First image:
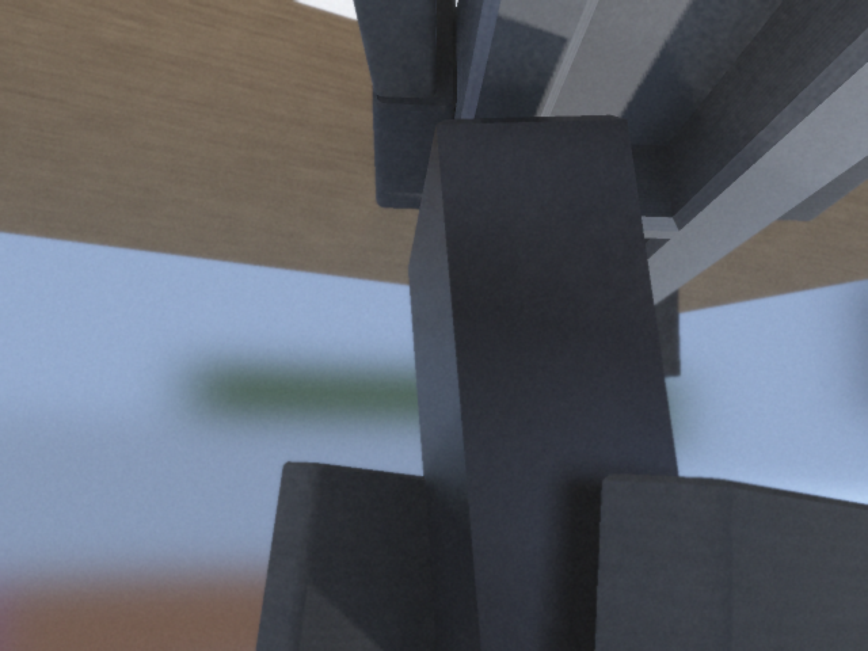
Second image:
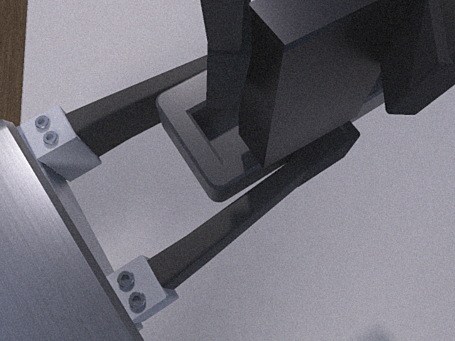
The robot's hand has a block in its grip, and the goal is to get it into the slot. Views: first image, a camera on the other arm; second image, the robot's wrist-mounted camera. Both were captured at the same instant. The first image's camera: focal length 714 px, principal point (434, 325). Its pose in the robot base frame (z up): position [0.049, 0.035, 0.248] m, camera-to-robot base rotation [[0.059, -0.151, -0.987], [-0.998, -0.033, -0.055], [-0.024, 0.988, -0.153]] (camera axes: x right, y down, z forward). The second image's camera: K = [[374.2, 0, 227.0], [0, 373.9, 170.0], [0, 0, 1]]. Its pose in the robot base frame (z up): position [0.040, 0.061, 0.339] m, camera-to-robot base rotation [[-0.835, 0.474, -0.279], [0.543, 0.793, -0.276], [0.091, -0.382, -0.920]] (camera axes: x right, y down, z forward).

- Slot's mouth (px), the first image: (652, 144)
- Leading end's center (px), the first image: (490, 203)
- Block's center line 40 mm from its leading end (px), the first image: (528, 580)
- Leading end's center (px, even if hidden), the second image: (297, 126)
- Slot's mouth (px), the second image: (259, 105)
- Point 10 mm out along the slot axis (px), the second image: (261, 91)
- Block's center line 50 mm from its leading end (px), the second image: (330, 15)
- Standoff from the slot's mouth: 5.4 mm
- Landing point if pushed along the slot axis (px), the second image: (294, 133)
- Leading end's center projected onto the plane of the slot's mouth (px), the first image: (489, 158)
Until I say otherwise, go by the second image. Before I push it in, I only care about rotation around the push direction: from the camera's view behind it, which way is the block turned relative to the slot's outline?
Clockwise
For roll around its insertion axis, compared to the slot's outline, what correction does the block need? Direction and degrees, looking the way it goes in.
Counterclockwise 2°
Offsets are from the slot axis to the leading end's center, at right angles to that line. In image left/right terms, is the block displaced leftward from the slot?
No
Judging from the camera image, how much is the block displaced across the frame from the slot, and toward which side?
16.0 mm toward the right
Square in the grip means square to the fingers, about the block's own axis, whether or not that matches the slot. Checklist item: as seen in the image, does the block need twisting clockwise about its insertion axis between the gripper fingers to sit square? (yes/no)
Yes
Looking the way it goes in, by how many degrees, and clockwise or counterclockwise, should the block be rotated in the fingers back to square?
It should be rotated 31° clockwise back to square.
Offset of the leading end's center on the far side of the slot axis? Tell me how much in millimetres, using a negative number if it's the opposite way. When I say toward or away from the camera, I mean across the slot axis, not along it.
-7.3
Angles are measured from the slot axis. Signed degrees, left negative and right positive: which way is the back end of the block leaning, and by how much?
-3°
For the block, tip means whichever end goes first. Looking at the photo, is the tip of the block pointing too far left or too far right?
It's pointing too far right.
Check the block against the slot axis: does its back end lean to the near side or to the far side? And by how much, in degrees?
Far side, 4°
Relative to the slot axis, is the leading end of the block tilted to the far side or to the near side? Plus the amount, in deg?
Near side, 4°
